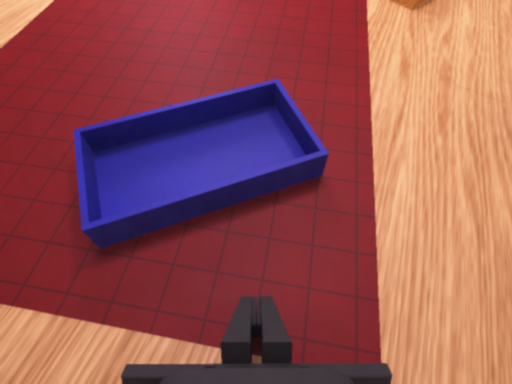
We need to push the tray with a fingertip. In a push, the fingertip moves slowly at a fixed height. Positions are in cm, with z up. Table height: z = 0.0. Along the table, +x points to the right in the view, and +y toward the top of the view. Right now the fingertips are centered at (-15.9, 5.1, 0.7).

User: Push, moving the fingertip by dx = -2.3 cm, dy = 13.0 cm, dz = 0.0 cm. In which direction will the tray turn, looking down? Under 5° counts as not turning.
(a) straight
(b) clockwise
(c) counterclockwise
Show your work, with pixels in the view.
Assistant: The push goes from (256, 302) to (226, 126).
In the view, it goes mostly up.
The center of mass is at (201, 157).
The push's line passes right of the center of mass.
Pushing up, right of the center of mass, turns it counterclockwise.
Answer: c
